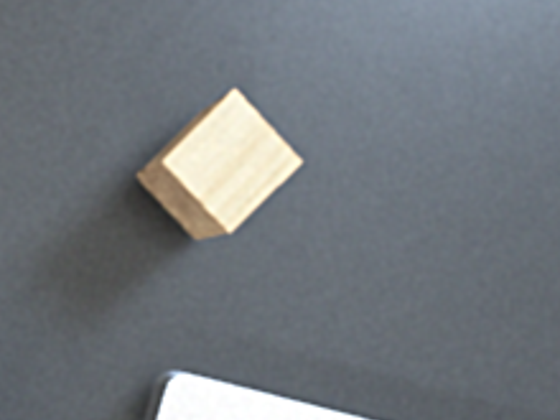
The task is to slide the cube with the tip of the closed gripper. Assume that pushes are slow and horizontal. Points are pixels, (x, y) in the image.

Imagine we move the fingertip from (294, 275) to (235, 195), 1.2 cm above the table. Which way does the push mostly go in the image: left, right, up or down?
up

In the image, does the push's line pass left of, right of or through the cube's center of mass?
Through it

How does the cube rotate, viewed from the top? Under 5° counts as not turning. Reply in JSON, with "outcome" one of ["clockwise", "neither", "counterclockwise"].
{"outcome": "neither"}
